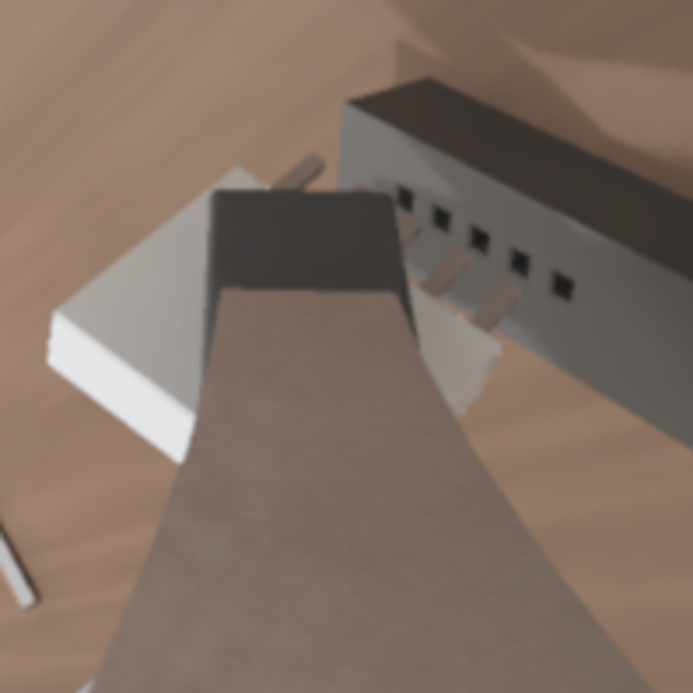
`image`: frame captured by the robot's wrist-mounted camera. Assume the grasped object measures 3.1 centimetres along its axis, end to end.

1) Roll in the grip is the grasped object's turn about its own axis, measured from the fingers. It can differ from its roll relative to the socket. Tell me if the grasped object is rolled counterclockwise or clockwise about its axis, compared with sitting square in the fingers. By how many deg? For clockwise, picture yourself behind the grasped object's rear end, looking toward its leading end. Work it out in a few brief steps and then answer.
Across its leading end, its midline runs from [310, 158] to [521, 296]
Square in the fingers, that would run from [307, 187] to [528, 266]
So it's rolled about 18° clockwise
Answer: 18° clockwise

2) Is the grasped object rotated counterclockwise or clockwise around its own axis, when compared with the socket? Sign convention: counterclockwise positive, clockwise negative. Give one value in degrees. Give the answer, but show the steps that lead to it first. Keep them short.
Across its leading end, its midline runs from [310, 158] to [521, 296]
Matched to the socket, that would run from [308, 191] to [528, 263]
So it's rolled about 19° clockwise
Answer: -19

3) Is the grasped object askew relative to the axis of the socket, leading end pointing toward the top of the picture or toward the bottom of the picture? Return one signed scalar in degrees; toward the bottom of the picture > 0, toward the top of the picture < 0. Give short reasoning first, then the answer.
Leading end at [413, 225]
30 mm back along its center line: [191, 432]
If it were straight, that would be at [112, 330]
The difference has a component of 121.8 px toward the bottom of the picture
At about 13.53 px/mm, that's 121.8 / 13.53 = 9.0 mm
Its rear end leans asin(9.0 / 30) = 17° that way, so its leading end points toward the top of the picture
Answer: -17

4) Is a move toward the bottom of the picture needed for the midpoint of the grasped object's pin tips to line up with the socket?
Yes

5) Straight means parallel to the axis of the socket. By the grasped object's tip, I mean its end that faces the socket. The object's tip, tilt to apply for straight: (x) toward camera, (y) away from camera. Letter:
x

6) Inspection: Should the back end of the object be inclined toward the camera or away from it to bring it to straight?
The back end should be inclined 7° away from the camera.

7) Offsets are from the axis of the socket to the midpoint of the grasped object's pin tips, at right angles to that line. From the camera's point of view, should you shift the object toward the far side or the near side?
The far side
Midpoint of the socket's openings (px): [478, 241]
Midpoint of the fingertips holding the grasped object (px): [294, 320]
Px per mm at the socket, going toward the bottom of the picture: 11.0

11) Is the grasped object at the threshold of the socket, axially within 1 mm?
No
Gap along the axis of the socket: 10.3 mm
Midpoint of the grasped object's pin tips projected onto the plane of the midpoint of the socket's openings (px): [501, 194]
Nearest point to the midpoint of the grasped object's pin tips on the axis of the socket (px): [392, 273]
